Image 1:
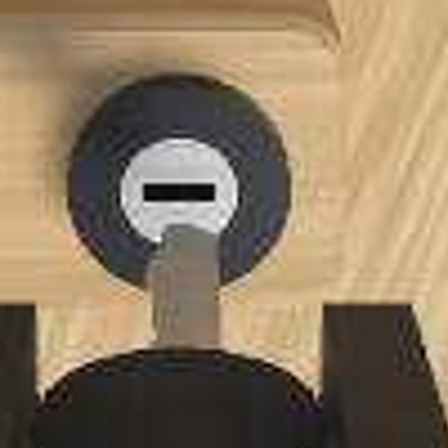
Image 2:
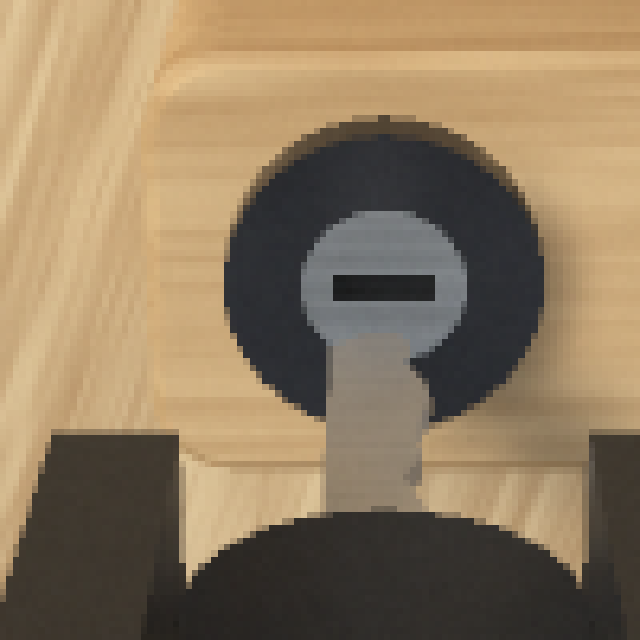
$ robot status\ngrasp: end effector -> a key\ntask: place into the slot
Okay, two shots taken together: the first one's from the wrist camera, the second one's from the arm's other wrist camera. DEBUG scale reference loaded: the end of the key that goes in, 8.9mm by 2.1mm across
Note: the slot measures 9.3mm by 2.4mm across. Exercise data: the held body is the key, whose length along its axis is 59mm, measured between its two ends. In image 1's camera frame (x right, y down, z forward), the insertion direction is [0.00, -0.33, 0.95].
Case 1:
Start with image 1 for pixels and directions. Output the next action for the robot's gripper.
It's lined up and straight, so guide it straight in.
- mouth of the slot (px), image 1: (179, 193)
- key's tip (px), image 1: (179, 231)
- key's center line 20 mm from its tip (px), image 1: (179, 307)
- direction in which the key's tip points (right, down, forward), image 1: [0.00, -0.33, 0.95]
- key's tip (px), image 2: (383, 343)
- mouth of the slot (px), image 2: (383, 287)
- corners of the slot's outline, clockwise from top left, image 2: (332, 274), (435, 274), (435, 299), (332, 299)
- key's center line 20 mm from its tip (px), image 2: (383, 452)
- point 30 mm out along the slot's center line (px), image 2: (383, 439)
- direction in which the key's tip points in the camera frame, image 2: [0.00, -0.33, 0.95]
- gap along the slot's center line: 12 mm
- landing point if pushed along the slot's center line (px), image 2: (383, 287)
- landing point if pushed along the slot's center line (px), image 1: (179, 193)
